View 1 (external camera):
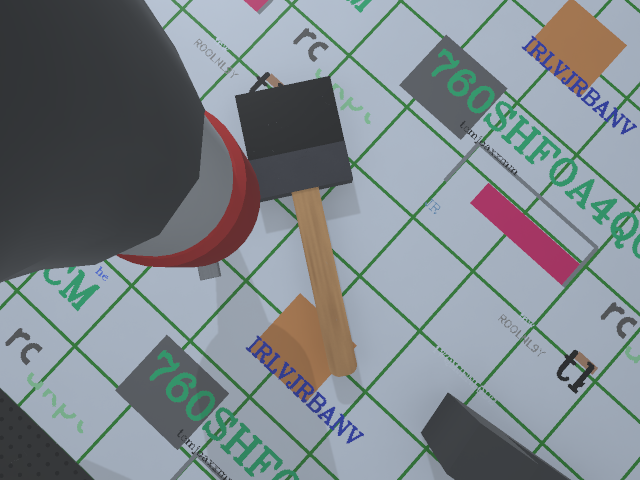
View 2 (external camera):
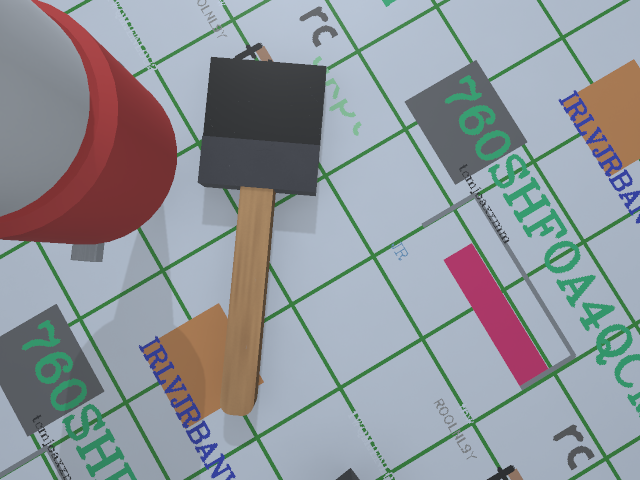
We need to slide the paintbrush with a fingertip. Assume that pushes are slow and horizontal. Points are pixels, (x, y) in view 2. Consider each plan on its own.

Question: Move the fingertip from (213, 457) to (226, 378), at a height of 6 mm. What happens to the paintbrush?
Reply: It slides along with almost no turn.

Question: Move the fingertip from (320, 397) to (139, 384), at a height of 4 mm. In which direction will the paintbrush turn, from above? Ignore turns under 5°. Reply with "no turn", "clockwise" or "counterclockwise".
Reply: clockwise

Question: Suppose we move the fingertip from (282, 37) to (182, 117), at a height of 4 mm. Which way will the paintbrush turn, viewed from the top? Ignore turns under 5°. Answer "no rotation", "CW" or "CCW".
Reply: CCW

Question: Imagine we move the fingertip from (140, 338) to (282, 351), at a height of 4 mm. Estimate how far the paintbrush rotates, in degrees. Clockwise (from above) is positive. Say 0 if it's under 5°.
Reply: -17

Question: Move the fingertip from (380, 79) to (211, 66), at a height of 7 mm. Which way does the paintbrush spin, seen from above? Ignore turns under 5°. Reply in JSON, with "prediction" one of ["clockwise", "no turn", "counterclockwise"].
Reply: {"prediction": "counterclockwise"}

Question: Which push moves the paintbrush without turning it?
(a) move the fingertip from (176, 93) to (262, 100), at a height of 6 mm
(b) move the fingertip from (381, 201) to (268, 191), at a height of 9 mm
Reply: (b)
